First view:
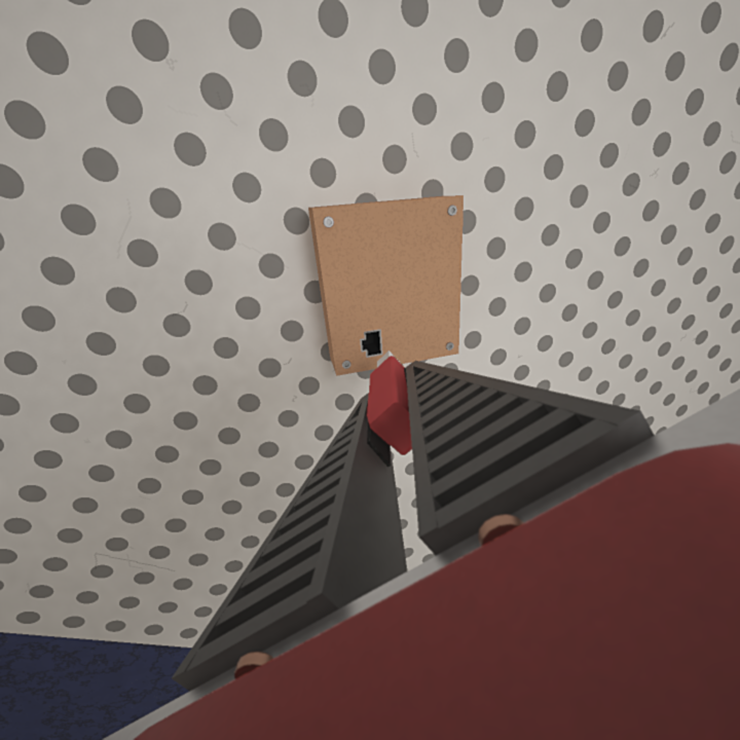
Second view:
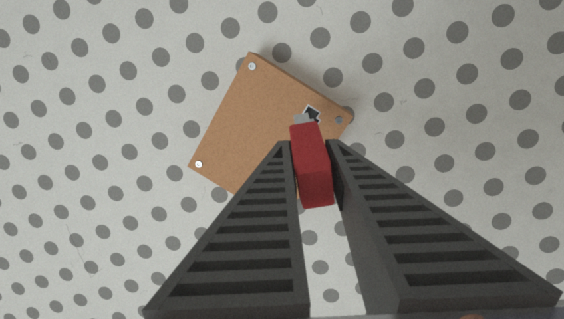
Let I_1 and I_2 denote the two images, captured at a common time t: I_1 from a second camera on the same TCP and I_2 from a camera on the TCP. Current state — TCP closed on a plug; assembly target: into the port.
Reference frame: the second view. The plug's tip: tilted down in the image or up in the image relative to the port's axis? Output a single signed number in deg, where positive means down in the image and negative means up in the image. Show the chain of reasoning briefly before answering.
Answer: Tip at (302, 125)
50 mm back along its center line: (315, 184)
If it were straight, that would be at (293, 151)
The difference has a component of 34.4 px down in the image
At about 2.98 px/mm, that's 34.4 / 2.98 = 11.5 mm
Its back end leans asin(11.5 / 50) = 13° that way, so its tip points up in the image
So: -13
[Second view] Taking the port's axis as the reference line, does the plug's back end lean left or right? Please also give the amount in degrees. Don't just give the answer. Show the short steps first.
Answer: Tip at (302, 125)
50 mm back along its center line: (315, 184)
If it were straight, that would be at (293, 151)
The difference has a component of 22.5 px right
At about 3.11 px/mm, that's 22.5 / 3.11 = 7.2 mm
Its back end leans asin(7.2 / 50) = 8° that way, so its tip points left
So: right, 8°
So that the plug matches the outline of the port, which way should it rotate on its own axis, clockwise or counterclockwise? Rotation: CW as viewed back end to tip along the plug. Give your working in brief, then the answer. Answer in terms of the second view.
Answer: Across its tip, its midline runs from (292, 126) to (311, 123)
Matched to the port, that would run from (294, 120) to (310, 129)
So it's rolled about 40° counterclockwise
So: clockwise
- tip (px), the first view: (392, 365)
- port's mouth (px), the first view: (373, 343)
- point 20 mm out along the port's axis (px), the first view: (384, 359)
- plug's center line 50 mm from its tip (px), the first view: (399, 423)
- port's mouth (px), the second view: (307, 118)
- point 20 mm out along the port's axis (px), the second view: (306, 124)
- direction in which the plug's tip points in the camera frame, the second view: [-0.04, -0.48, 0.88]
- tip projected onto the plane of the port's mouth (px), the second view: (305, 117)
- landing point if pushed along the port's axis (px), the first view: (376, 342)
